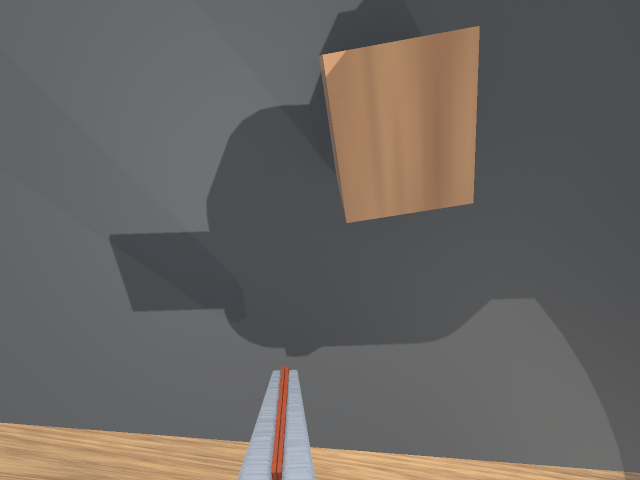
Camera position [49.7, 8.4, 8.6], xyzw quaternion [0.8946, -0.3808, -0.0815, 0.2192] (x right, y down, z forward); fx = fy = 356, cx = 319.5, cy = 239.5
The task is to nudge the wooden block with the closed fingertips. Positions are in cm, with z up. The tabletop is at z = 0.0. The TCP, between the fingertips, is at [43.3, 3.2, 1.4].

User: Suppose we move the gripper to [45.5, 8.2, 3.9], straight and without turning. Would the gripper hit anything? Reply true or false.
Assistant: false
